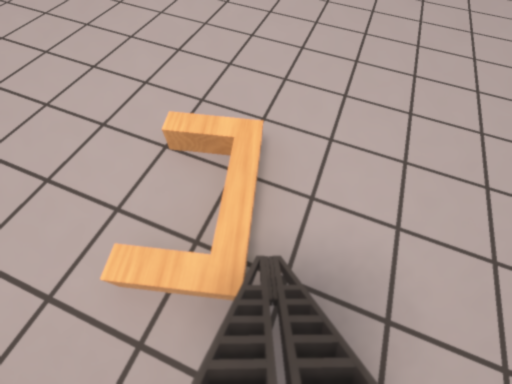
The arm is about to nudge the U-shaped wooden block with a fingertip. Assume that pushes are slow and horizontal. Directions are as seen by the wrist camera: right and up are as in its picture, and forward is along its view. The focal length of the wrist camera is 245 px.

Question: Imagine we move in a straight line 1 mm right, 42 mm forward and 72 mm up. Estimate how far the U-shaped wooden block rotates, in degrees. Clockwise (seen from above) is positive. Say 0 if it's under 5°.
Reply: 0

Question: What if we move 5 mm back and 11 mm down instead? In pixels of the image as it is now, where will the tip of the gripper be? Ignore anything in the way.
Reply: (268, 284)

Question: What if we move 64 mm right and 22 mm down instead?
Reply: (400, 303)

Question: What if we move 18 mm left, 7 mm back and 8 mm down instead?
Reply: (230, 279)
